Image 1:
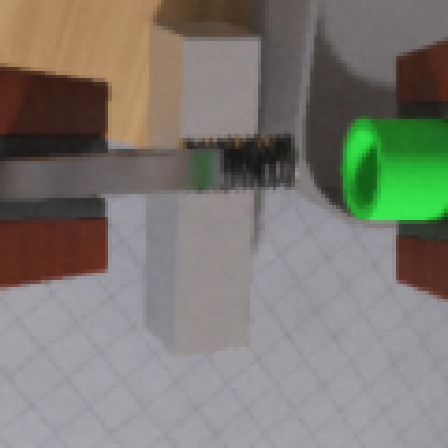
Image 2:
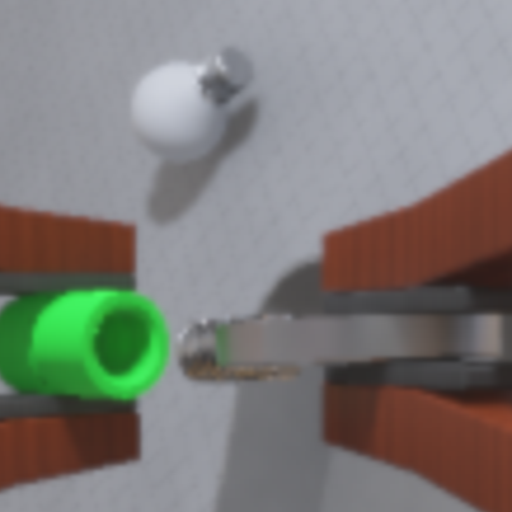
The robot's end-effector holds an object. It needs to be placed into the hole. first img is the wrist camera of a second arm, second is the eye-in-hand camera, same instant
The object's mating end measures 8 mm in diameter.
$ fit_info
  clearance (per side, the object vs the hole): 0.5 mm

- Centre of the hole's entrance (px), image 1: [361, 169]
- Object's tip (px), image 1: [293, 161]
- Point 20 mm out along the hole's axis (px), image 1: [216, 169]
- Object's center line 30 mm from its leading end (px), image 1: [63, 172]
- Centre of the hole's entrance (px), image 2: [126, 344]
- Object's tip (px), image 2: [197, 352]
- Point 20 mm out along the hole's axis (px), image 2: [225, 345]
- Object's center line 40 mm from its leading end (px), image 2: [459, 336]
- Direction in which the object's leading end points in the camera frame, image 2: [-0.74, 0.06, 0.67]
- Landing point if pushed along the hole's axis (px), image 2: [159, 351]
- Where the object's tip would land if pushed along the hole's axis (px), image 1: [346, 161]
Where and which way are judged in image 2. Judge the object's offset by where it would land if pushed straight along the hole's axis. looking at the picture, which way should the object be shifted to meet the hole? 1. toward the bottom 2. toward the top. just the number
2
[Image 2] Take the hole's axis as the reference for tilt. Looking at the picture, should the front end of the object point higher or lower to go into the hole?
higher
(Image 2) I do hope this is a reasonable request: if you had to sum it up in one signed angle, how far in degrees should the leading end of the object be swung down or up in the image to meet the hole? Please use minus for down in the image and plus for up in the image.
+3°
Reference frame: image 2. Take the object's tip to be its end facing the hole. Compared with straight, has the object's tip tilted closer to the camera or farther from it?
Closer to the camera.
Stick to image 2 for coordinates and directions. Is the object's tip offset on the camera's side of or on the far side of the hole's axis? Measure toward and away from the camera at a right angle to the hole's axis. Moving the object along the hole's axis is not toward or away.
Far side
